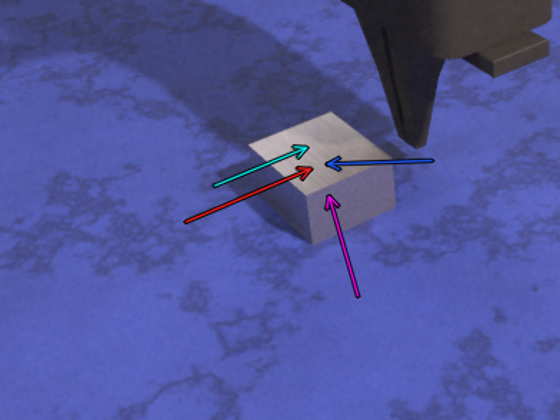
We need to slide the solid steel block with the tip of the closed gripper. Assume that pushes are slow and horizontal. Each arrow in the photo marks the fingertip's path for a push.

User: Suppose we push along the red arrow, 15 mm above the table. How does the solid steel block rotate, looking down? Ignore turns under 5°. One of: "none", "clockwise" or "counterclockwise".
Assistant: none

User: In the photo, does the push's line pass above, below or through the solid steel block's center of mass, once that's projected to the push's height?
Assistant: Through it

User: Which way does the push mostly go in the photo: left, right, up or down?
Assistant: right

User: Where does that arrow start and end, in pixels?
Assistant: From (185, 222) to (310, 169)
